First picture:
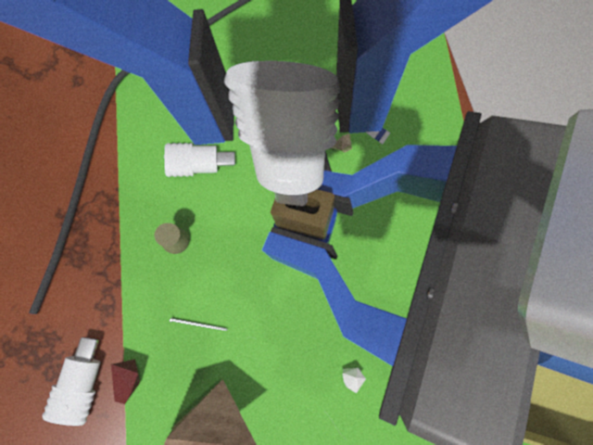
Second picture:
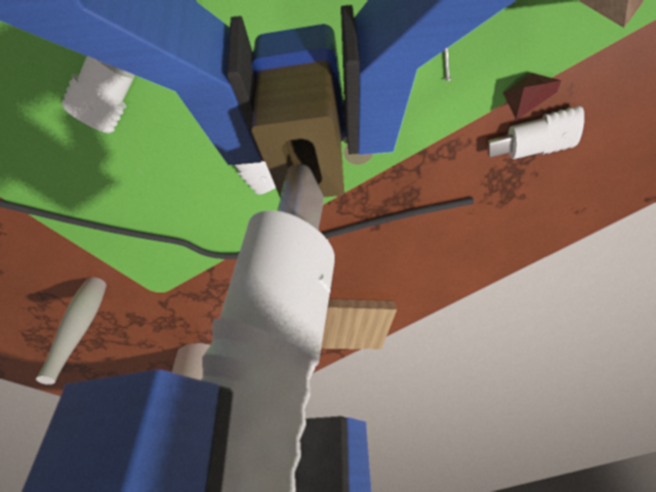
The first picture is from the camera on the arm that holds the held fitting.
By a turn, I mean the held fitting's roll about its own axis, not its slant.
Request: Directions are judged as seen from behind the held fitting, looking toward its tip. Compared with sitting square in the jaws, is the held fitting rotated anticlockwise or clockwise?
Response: Clockwise
